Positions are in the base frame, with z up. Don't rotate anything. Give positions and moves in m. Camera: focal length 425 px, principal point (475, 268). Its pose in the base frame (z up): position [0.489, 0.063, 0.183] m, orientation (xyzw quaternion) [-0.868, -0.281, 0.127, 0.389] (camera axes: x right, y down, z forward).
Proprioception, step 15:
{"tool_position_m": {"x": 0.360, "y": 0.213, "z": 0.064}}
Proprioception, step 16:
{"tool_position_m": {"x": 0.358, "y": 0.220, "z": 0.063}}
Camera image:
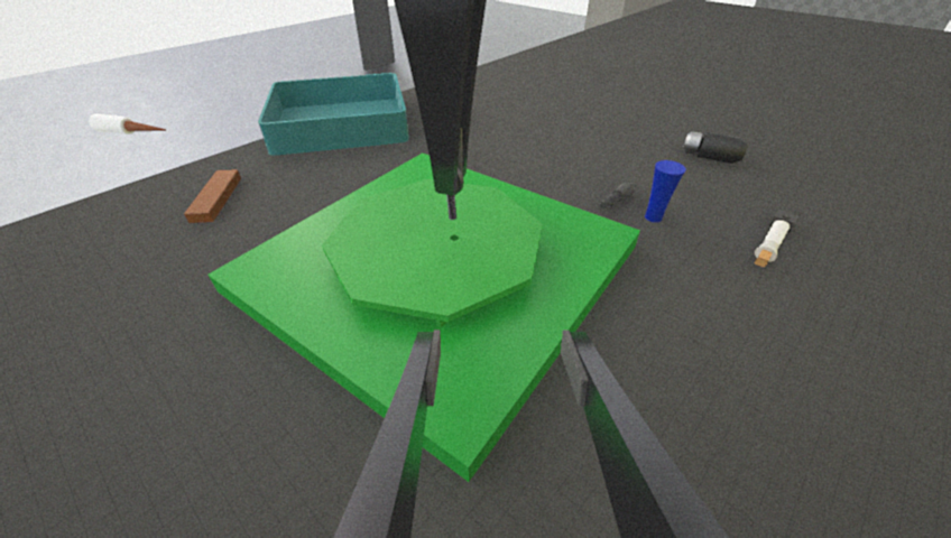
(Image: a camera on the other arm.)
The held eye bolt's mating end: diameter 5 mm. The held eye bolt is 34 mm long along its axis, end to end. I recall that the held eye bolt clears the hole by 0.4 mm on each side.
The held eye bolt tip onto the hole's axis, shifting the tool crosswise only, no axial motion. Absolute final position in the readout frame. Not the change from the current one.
{"x": 0.359, "y": 0.220, "z": 0.063}
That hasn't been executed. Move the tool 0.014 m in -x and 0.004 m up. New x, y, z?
{"x": 0.344, "y": 0.220, "z": 0.067}
